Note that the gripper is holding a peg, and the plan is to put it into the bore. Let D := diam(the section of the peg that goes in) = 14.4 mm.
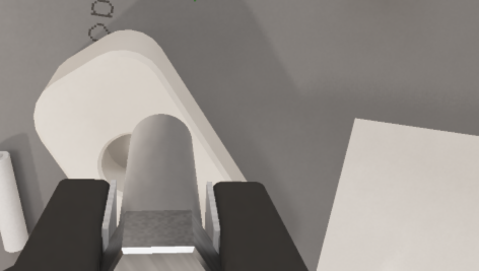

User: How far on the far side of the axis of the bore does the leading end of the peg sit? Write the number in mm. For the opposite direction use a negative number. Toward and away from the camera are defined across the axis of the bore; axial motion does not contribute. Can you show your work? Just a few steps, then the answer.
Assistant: Tip at [161, 142], bore at [134, 166]
Gap along the axis ≈ 18.5 mm
Pushed straight in, it lands at [161, 111]
Its miss has a component of 56.1 px closer to the camera
Scale that way ≈ 3.42 px/mm
Offset = 56.1 / 3.42 = 16.4 mm
Answer: -16.4
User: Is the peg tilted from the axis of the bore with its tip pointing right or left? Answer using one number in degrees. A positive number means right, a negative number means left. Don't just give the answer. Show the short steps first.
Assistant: Tip at [161, 142]
30 mm back along its center line: [160, 218]
If it were straight, that would be at [160, 218]
The difference has a component of 0.0 px right
At about 5.67 px/mm, that's 0.0 / 5.67 = 0.0 mm
Its back end leans asin(0.0 / 30) = 0° that way
Answer: 0
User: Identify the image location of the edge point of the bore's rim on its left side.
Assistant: [101, 164]
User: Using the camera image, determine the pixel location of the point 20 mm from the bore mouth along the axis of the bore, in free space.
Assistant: [130, 207]
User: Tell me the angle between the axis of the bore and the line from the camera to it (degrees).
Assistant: 28 degrees
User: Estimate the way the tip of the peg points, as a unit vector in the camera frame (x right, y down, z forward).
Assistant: [0.01, -0.23, 0.97]
